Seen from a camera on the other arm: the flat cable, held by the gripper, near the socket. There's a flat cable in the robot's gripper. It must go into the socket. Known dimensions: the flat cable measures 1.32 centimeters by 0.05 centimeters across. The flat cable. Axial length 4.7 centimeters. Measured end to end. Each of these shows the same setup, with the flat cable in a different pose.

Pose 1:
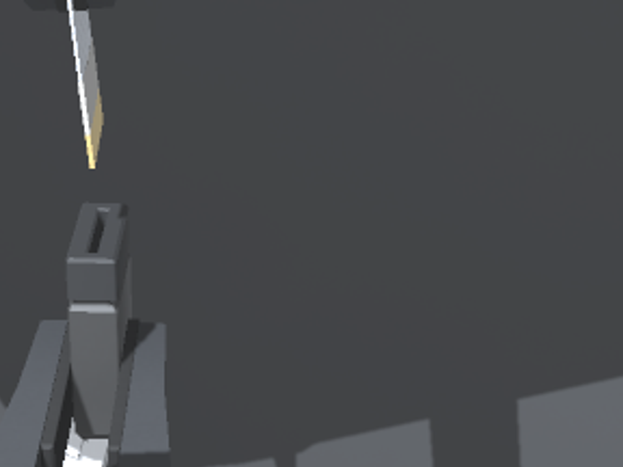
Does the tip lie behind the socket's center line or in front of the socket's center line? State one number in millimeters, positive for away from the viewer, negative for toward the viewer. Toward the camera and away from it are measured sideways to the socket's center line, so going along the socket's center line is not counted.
4.5
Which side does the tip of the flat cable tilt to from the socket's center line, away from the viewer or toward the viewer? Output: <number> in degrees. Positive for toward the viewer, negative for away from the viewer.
-6
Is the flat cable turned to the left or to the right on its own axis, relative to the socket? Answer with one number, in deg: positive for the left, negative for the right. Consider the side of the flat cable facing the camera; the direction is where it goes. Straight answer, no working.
-1
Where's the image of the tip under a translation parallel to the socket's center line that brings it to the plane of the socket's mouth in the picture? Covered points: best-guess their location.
[99, 215]
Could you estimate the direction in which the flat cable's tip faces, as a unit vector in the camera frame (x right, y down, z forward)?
[0.02, 0.77, 0.63]

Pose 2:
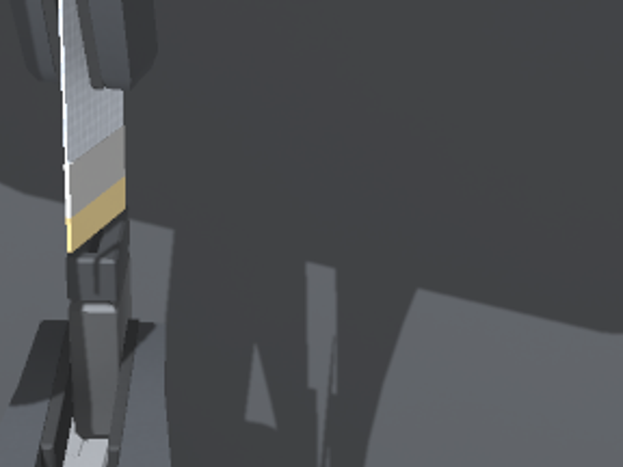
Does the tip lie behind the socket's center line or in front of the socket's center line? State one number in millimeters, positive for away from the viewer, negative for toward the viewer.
-8.5
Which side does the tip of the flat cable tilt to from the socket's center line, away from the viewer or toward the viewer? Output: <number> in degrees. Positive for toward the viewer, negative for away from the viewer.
-3
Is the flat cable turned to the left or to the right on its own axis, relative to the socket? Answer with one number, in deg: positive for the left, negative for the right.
21
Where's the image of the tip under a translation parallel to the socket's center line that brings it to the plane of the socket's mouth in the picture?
[98, 257]
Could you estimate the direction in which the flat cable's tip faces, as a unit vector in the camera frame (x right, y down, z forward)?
[-0.08, 0.81, 0.58]

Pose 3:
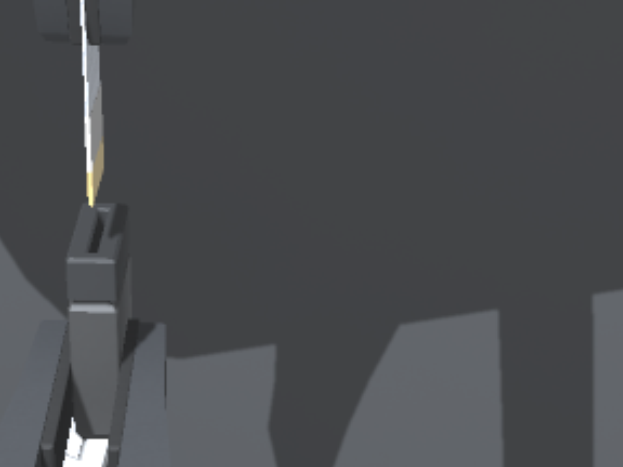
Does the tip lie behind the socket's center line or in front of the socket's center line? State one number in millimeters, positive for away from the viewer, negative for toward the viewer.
0.0
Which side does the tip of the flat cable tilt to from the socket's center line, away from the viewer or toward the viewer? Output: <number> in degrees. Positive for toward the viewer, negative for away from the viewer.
0
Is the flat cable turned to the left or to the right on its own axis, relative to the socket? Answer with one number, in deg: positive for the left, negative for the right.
0
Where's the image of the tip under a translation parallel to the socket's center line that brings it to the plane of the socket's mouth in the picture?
[98, 229]
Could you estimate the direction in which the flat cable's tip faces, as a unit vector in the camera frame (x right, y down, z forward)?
[-0.05, 0.84, 0.54]

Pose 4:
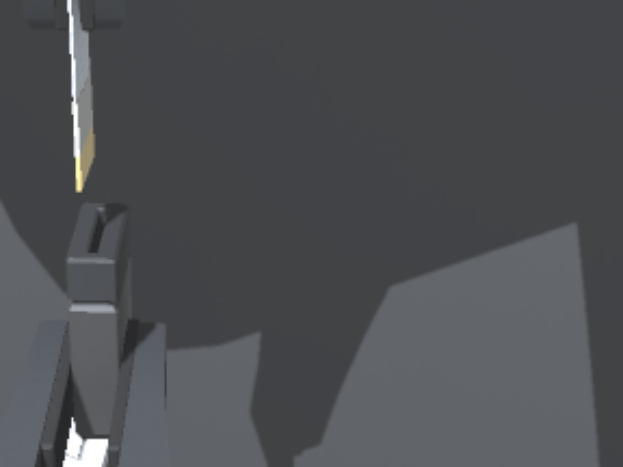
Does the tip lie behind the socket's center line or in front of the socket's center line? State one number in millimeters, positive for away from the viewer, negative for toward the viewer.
2.9
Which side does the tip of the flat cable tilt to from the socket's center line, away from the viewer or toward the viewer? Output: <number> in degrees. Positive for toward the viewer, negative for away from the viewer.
1
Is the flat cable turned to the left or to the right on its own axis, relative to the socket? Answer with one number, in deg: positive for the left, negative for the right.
1
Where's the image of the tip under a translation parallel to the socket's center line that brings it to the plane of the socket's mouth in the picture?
[88, 220]
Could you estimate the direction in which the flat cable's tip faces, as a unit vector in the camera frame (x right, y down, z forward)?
[-0.05, 0.85, 0.52]

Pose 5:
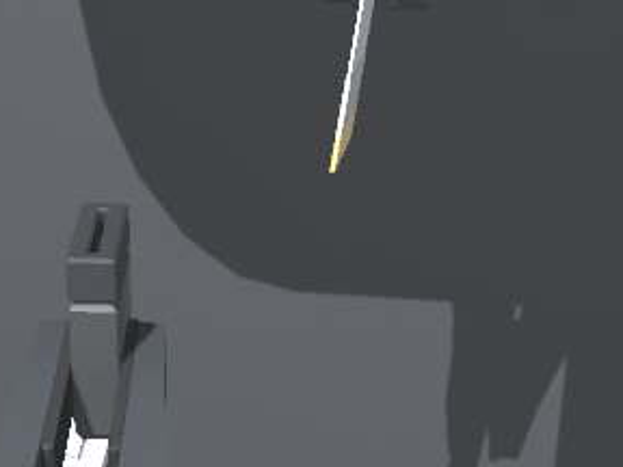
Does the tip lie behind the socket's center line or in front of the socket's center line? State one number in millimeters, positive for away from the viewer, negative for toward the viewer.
-6.1
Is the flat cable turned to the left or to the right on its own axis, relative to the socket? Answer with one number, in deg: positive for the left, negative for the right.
10
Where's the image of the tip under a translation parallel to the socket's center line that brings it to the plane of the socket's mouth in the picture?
[335, 254]
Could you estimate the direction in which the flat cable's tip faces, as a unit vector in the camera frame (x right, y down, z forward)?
[-0.17, 0.83, 0.53]

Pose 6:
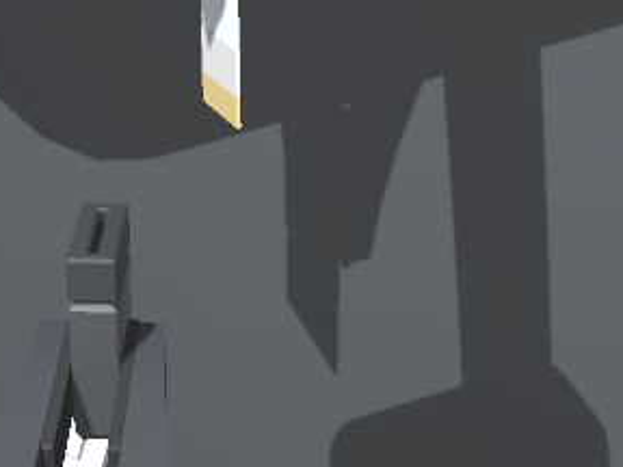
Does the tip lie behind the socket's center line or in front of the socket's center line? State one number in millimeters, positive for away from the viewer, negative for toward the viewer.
28.4
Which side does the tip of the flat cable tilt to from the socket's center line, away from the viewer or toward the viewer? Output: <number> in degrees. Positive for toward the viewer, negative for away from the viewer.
0
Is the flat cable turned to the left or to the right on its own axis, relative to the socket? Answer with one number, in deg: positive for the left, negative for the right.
-22
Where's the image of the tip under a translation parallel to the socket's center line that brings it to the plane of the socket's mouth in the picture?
[221, 152]
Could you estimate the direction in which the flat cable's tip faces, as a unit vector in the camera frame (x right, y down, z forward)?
[-0.03, 0.84, 0.54]

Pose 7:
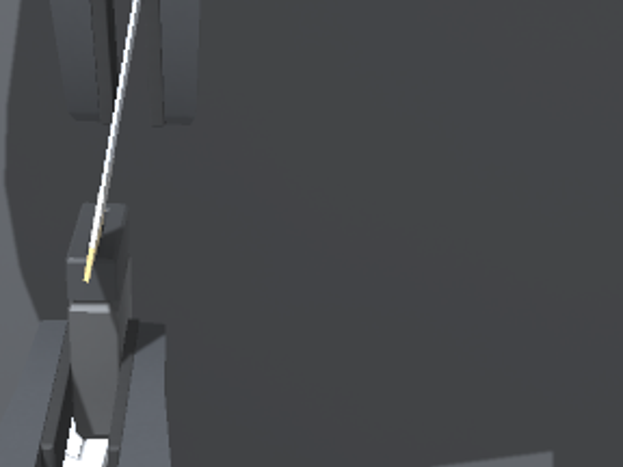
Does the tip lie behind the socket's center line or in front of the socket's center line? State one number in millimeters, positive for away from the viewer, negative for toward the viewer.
-9.4
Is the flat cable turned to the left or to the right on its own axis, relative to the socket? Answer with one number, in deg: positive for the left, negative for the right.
0
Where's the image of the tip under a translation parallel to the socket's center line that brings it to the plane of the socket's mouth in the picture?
[92, 260]
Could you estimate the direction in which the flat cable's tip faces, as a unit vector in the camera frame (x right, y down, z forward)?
[-0.25, 0.83, 0.51]

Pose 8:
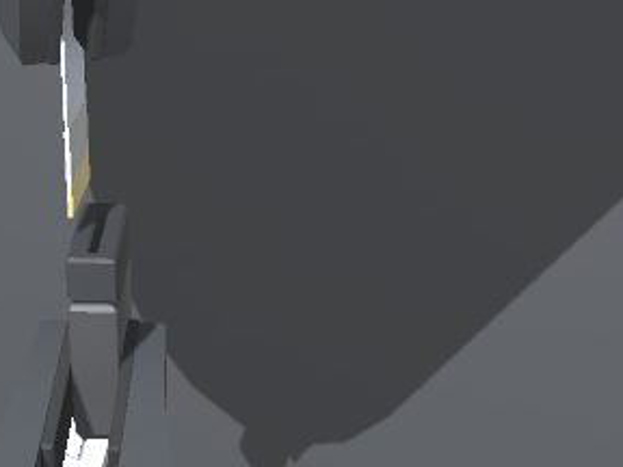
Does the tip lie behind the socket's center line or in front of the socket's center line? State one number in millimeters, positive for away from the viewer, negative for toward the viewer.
4.4
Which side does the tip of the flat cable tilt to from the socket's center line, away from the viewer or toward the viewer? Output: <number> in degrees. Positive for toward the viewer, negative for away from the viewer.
0
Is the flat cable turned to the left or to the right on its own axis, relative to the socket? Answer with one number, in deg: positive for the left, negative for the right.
3
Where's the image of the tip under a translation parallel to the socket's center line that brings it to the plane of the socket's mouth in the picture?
[80, 216]
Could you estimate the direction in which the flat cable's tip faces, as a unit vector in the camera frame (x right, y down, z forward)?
[-0.05, 0.84, 0.53]
